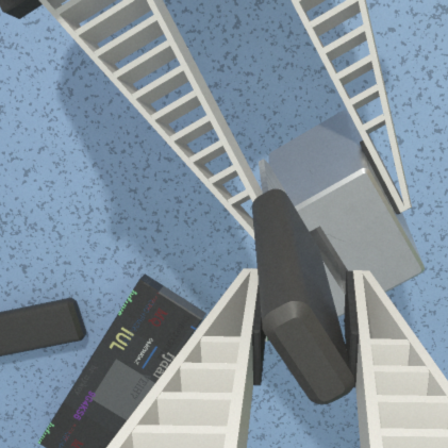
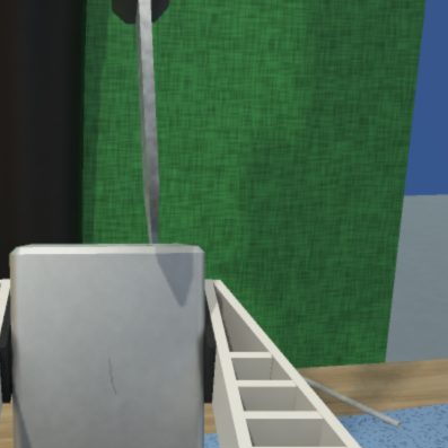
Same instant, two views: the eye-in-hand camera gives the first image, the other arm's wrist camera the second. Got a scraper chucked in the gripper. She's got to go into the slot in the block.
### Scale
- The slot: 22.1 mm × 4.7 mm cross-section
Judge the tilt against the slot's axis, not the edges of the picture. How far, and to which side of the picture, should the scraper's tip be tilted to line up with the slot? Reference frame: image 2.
3° to the left

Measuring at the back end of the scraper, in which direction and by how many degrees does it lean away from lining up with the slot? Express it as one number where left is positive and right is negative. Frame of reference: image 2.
+3°

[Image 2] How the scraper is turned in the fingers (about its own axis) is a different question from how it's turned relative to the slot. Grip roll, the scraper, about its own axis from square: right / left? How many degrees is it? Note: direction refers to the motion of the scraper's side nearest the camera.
Right, 30 degrees

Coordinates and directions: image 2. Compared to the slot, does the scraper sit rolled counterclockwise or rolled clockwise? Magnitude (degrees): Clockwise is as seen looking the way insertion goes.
Clockwise, 2 degrees

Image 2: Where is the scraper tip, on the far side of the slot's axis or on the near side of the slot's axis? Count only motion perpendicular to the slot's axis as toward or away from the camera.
Near side

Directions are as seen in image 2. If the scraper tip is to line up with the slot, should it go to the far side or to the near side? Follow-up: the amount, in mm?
Far side, 28 mm

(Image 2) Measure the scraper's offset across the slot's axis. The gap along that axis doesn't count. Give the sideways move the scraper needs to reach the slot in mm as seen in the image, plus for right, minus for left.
-3 mm

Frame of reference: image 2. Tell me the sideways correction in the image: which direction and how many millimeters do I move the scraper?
Left, 3 mm
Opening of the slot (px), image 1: (332, 260)
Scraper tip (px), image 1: (277, 181)
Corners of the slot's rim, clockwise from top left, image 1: (305, 233), (320, 225), (357, 286), (343, 293)
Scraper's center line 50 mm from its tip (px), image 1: (291, 254)
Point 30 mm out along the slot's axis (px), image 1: (340, 310)
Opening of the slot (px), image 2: (137, 244)
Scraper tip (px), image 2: (153, 243)
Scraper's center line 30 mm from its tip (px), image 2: (143, 38)
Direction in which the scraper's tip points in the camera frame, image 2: [0.05, 0.99, 0.10]
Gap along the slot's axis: 1 mm
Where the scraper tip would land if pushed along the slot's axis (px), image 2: (153, 247)
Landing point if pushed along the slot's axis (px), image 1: (277, 180)

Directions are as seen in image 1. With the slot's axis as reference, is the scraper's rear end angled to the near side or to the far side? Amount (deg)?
0 degrees
